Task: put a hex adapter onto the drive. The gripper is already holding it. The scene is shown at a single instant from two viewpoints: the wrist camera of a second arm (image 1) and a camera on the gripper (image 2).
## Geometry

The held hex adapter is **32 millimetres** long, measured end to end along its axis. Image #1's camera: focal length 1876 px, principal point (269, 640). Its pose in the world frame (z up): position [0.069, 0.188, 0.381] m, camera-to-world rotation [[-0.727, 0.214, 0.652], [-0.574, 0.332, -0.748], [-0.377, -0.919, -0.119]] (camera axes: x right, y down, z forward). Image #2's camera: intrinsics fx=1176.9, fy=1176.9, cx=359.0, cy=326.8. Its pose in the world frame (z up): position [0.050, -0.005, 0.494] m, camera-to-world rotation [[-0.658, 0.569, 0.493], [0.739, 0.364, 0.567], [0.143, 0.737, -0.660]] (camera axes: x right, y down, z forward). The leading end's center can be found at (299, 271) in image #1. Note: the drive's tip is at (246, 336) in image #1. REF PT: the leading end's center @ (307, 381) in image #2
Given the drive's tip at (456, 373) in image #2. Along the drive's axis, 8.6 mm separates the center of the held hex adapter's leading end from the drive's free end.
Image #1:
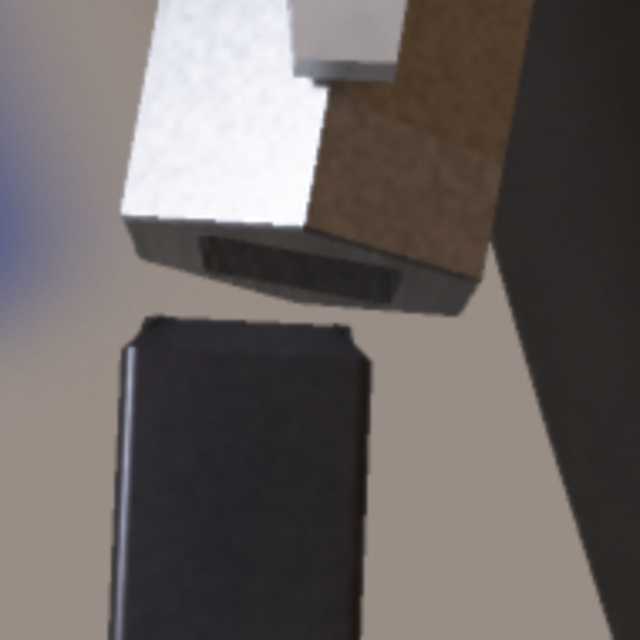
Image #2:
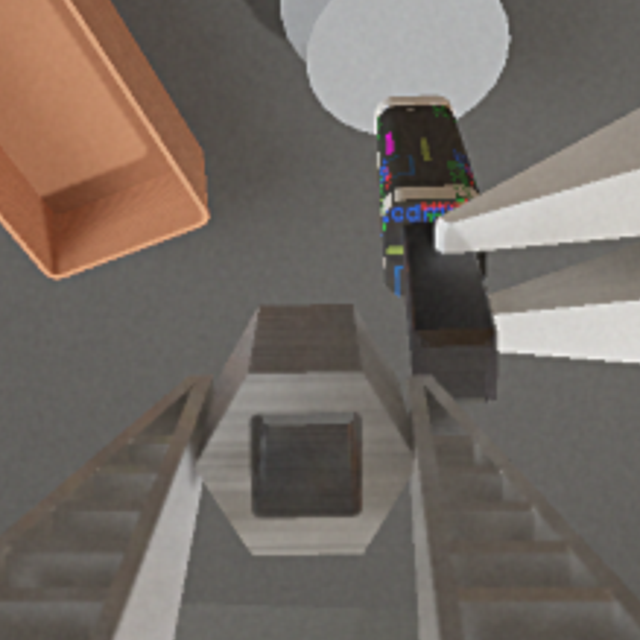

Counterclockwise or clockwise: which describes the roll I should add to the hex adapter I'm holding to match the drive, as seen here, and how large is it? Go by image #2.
Counterclockwise, 2°.
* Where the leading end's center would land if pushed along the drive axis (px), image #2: (309, 355)
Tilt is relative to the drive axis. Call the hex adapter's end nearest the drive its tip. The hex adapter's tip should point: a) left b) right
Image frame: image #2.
b
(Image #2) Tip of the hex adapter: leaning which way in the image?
Left
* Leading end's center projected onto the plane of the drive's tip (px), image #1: (293, 402)
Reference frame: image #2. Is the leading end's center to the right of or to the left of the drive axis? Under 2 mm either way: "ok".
Left
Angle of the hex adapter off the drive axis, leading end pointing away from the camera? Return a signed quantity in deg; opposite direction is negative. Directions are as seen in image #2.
8
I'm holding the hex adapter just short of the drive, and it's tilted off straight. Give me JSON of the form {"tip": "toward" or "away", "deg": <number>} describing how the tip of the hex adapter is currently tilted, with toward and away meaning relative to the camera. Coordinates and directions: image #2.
{"tip": "away", "deg": 8}
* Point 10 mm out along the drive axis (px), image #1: (254, 150)
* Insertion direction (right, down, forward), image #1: [-0.04, 1.00, -0.03]
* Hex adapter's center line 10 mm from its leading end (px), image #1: (326, 119)
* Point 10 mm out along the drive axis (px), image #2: (462, 403)
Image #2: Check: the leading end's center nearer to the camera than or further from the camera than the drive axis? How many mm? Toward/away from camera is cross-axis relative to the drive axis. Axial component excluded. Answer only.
3.9 mm nearer
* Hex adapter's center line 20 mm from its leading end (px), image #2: (306, 430)
